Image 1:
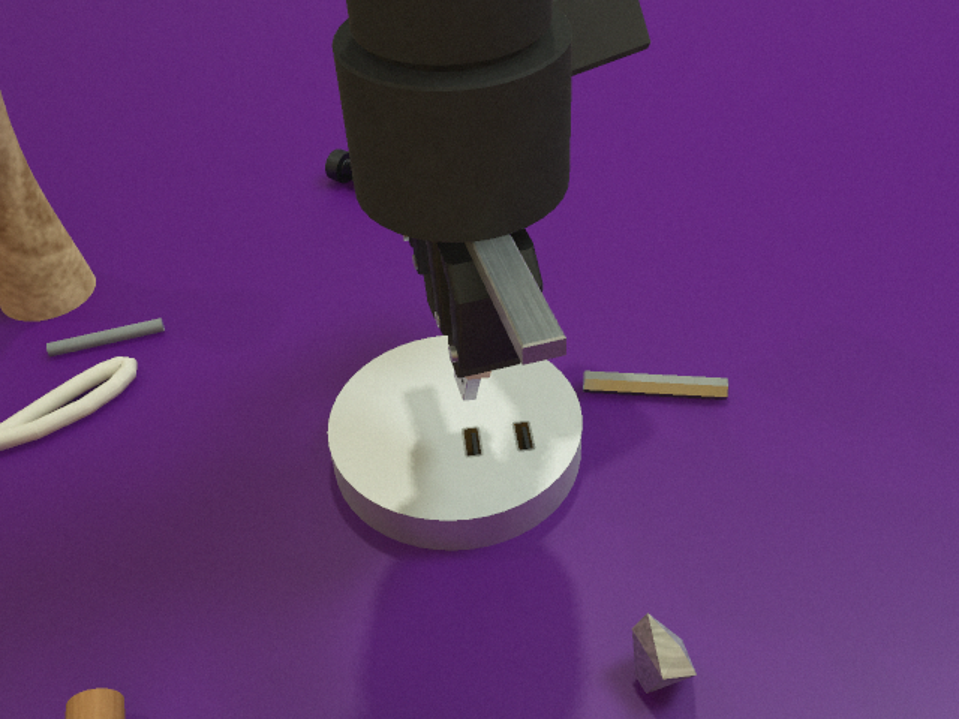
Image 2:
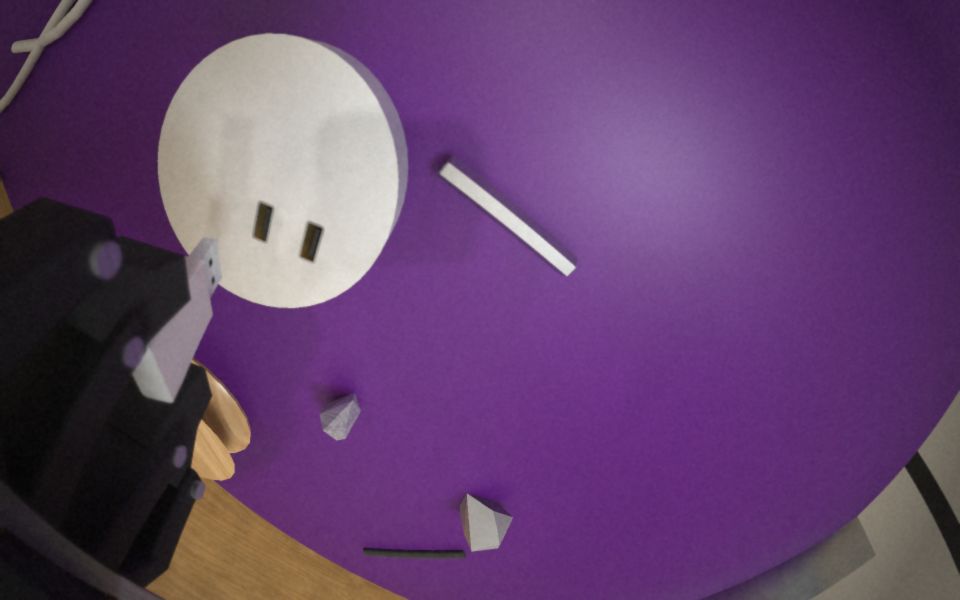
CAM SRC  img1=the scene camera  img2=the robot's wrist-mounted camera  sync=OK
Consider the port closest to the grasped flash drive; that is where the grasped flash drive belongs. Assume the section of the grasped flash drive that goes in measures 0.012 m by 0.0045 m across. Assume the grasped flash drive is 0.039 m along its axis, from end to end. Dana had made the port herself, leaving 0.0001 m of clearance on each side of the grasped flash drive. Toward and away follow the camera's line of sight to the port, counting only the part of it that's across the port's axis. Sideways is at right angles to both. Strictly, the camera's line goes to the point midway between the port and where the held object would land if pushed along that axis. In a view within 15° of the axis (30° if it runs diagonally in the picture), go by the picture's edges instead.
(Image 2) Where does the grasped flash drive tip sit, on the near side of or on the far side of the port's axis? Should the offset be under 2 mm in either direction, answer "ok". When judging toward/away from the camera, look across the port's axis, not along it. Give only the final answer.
ok
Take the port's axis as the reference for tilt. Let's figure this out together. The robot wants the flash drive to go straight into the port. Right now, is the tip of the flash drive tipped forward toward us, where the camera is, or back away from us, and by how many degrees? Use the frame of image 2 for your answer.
Back away from us, 5 degrees.
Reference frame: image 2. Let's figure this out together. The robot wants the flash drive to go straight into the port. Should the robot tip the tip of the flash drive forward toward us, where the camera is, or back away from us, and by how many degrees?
Forward toward us, 5 degrees.
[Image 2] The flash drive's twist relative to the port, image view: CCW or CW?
CCW
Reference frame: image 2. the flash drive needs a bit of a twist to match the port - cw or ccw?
cw
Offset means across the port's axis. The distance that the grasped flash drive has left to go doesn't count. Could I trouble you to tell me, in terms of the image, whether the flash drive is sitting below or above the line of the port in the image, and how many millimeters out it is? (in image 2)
Above, 1.2 mm
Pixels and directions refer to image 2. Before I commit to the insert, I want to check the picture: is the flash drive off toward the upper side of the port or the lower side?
It's off toward the upper side in the picture.
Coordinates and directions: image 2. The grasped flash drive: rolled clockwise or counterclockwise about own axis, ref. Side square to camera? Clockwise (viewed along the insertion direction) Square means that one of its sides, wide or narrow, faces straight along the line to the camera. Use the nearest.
Counterclockwise
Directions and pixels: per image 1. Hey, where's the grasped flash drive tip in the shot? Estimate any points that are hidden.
(464, 387)
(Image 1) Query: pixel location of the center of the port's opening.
(472, 441)
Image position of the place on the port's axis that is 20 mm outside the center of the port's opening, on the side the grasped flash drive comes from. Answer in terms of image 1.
(469, 400)
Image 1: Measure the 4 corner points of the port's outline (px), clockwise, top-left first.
(463, 429), (477, 427), (481, 454), (467, 456)
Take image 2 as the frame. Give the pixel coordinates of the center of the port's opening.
(262, 222)
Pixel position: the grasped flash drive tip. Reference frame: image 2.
(212, 257)
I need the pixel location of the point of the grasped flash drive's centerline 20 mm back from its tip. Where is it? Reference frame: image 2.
(180, 308)
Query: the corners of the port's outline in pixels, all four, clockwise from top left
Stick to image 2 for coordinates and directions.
(260, 202), (272, 207), (265, 241), (253, 236)
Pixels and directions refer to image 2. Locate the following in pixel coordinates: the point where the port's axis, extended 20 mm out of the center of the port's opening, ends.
(228, 250)
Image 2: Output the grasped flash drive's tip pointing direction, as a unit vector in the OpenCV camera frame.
[-0.17, -0.63, 0.76]
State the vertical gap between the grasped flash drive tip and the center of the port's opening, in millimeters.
25.9
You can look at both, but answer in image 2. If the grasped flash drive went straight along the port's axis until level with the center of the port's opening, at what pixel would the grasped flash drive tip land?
(259, 220)
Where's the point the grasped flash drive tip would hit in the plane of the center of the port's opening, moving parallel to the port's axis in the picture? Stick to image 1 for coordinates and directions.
(468, 441)
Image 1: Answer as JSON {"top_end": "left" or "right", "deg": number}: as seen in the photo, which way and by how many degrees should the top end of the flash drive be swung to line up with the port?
{"top_end": "left", "deg": 12}
